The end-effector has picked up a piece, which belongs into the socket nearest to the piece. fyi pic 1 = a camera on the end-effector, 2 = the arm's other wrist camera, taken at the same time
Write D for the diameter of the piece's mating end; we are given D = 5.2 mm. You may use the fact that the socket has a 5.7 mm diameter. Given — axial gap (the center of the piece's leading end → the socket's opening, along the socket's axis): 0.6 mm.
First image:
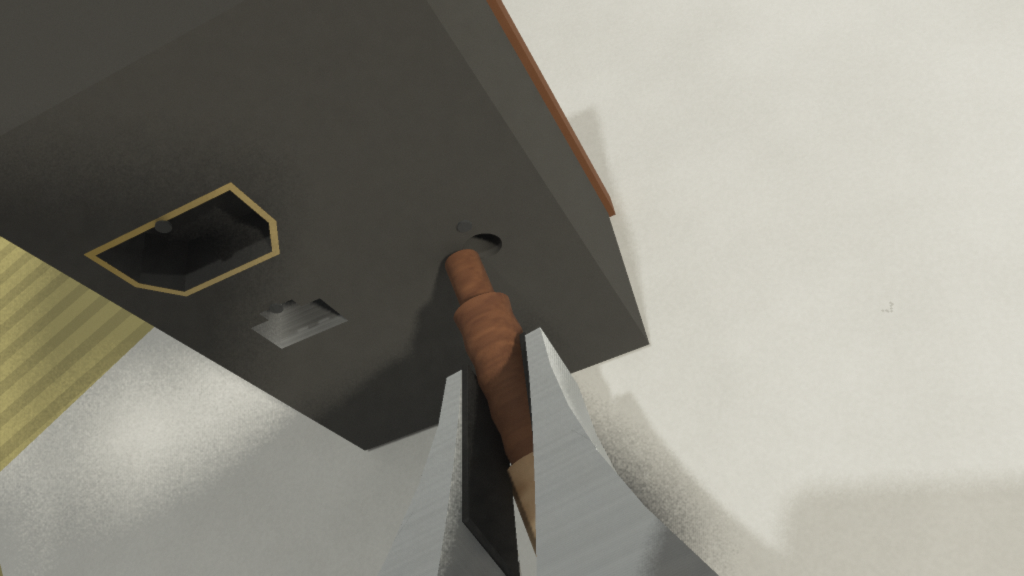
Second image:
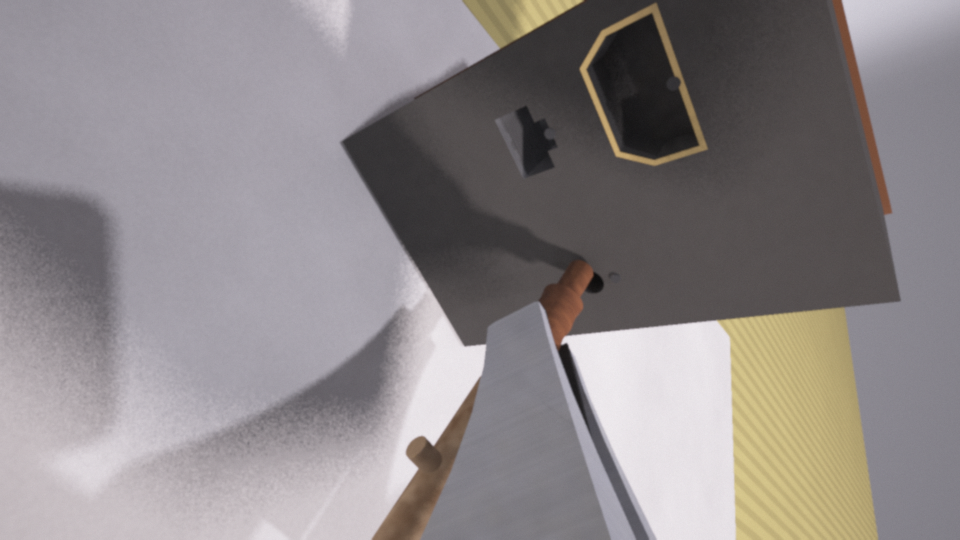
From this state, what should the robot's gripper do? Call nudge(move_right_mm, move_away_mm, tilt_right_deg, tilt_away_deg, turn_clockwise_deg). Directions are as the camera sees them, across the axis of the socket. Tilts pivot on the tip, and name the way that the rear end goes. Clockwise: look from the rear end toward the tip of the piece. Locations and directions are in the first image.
nudge(3.3, -1.4, -10, -5, 0)
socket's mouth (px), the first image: (482, 246)
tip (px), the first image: (461, 259)
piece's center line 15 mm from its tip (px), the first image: (497, 347)
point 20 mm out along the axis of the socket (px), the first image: (505, 365)
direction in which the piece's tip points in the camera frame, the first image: [-0.35, -0.81, 0.48]
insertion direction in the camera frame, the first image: [-0.17, -0.80, 0.57]
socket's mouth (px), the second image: (590, 282)
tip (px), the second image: (581, 269)
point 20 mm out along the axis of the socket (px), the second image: (554, 343)
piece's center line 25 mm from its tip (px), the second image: (523, 363)
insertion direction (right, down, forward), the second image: [0.47, -0.52, 0.71]
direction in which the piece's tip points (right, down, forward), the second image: [0.51, -0.65, 0.56]
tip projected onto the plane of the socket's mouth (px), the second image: (582, 267)
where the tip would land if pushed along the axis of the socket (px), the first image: (460, 256)
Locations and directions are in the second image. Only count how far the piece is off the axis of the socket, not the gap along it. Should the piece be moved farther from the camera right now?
Yes
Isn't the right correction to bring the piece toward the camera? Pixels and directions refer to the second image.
No
